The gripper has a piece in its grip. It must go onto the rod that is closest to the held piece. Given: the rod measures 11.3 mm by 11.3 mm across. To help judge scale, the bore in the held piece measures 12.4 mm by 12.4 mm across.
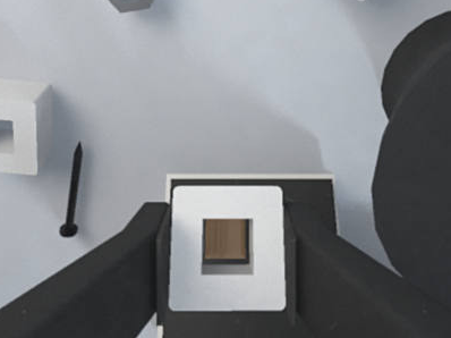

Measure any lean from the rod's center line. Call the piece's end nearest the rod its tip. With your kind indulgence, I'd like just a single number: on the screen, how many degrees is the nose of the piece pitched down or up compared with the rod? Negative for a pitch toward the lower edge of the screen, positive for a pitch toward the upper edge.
+7°
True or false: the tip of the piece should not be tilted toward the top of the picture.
True
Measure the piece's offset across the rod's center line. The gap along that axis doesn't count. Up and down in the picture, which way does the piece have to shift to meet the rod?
Up
